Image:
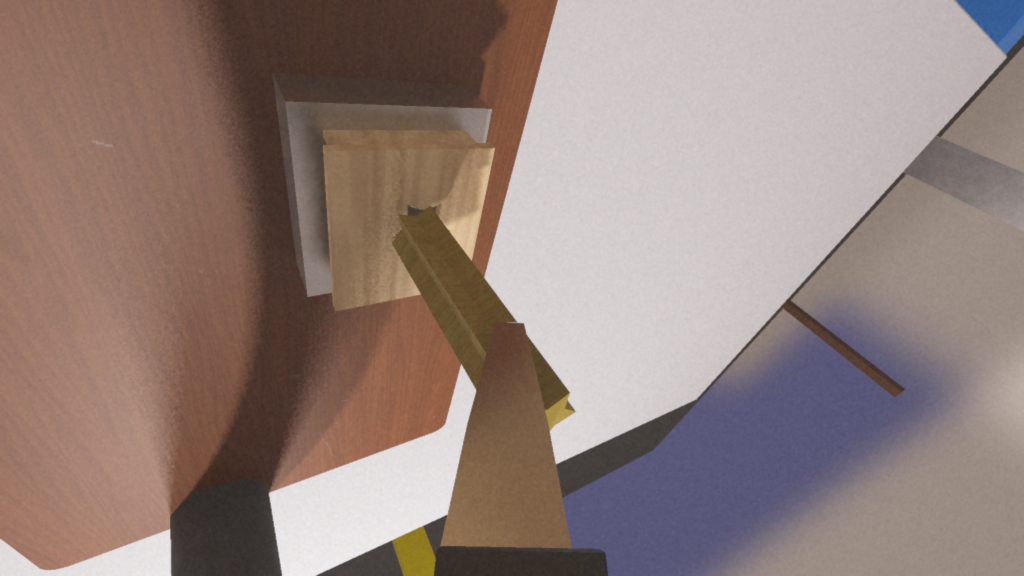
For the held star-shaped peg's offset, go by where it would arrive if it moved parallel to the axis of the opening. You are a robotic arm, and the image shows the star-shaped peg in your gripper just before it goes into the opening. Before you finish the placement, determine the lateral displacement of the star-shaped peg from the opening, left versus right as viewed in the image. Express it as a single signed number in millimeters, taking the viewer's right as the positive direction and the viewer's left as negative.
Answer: -3 mm
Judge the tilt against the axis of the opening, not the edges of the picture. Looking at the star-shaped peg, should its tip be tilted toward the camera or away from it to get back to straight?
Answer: toward
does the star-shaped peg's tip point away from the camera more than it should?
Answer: yes
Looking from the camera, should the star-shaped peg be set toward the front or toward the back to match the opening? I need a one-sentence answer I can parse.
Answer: It should be set toward the back.
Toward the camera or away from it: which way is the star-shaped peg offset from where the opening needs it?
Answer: Toward
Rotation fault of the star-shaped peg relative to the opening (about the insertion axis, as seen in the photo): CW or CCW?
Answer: CCW
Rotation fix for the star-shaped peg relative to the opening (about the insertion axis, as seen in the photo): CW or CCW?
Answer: CW
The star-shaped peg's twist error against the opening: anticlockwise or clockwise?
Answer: The twist error is anticlockwise.
